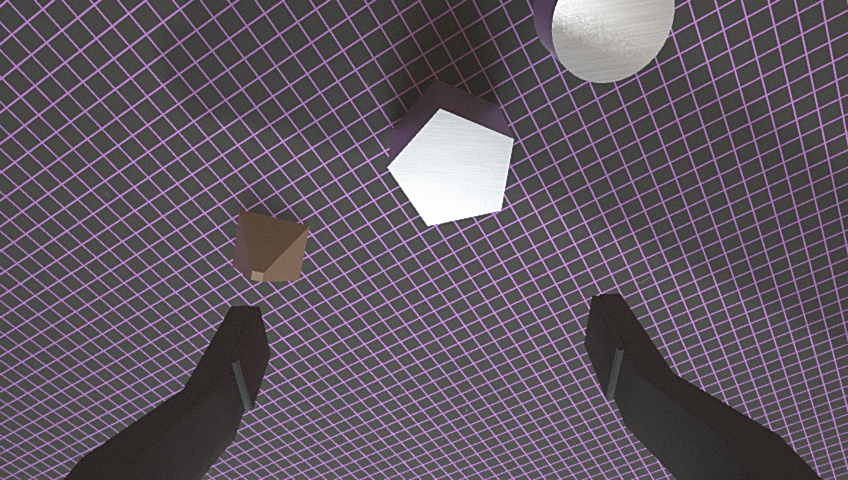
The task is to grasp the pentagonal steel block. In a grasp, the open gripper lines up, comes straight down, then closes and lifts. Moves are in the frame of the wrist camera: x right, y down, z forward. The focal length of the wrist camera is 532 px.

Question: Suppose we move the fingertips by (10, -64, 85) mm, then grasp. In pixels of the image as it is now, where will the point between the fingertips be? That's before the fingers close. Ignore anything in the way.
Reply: (448, 144)

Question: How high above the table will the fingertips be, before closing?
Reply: 24 mm

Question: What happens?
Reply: It's held firmly, and lifts cleanly.

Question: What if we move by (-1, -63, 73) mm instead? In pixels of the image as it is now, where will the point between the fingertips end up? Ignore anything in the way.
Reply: (422, 139)

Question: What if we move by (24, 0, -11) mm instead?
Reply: (525, 332)
